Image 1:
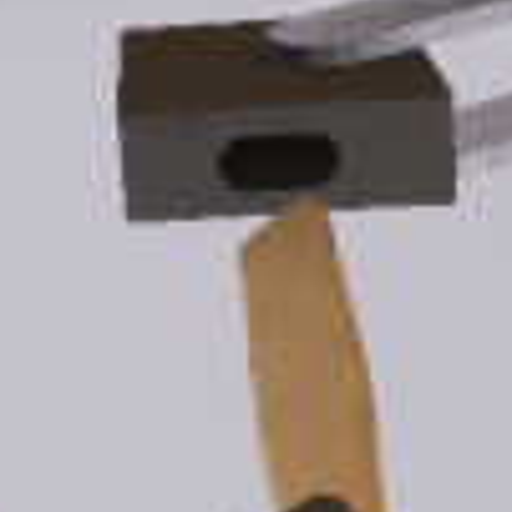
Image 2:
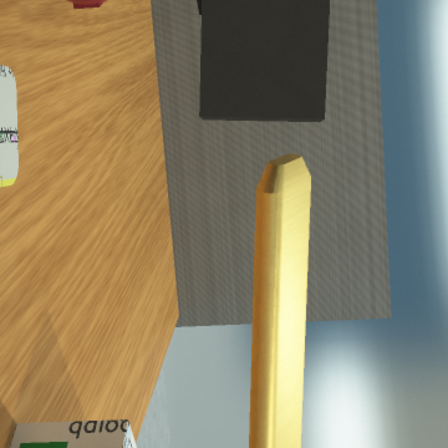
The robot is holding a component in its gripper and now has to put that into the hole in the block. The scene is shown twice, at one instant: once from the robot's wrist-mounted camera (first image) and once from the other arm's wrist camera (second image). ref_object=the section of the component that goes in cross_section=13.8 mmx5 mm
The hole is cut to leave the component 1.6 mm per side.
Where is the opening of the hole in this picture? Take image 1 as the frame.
[279, 162]
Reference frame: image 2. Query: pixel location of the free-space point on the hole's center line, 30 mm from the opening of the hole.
[249, 268]
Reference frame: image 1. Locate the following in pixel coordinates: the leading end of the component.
[280, 225]
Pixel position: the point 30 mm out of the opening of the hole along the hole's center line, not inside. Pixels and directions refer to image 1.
[296, 230]
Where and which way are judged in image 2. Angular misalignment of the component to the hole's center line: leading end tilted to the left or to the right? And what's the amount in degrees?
0.3 degrees left
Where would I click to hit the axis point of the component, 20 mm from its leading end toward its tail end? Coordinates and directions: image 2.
[281, 273]
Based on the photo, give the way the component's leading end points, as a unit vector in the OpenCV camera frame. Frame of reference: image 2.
[0.03, -0.99, -0.14]
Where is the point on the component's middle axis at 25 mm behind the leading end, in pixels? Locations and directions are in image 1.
[293, 290]
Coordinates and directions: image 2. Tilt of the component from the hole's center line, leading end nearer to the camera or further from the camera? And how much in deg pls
0.7 degrees nearer
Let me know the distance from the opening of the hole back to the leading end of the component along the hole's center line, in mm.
11.3
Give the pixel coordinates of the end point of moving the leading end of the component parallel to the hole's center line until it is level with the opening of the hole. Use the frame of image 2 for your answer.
[287, 92]
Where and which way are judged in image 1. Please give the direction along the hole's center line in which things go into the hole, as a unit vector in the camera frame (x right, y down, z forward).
[0.11, -0.40, 0.91]
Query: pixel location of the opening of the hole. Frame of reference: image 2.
[254, 92]
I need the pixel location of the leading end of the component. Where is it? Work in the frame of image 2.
[285, 159]
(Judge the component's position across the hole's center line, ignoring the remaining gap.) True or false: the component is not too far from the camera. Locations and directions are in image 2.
False
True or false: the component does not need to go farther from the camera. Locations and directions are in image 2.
True
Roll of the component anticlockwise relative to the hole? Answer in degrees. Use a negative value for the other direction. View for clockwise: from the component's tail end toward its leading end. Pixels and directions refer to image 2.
+34.3
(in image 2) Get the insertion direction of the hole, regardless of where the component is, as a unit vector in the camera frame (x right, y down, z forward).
[0.03, -0.99, -0.13]
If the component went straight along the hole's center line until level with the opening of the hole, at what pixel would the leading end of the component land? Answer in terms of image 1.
[275, 200]
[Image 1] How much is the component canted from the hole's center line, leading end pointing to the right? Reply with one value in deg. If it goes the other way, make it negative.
+0.7
